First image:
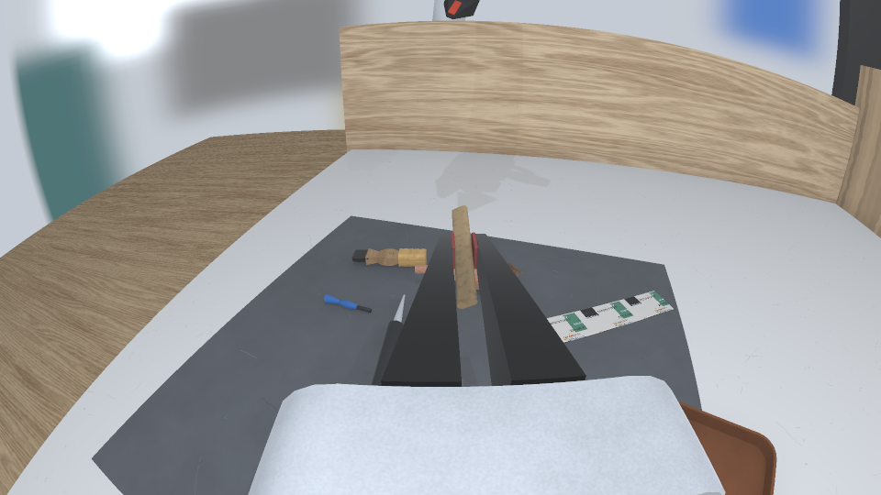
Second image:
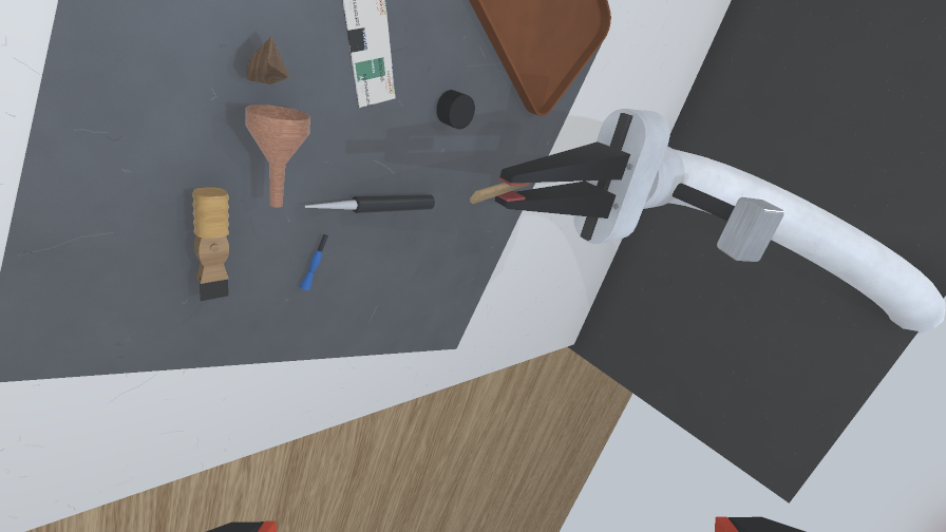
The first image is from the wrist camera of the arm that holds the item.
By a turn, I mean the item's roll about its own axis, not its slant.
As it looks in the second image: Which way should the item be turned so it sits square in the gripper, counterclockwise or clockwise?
Counterclockwise

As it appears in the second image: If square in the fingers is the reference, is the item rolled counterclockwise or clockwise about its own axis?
Clockwise

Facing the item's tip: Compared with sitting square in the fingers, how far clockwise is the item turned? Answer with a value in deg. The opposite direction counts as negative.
29

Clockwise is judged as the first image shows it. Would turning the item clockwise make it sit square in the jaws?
Yes
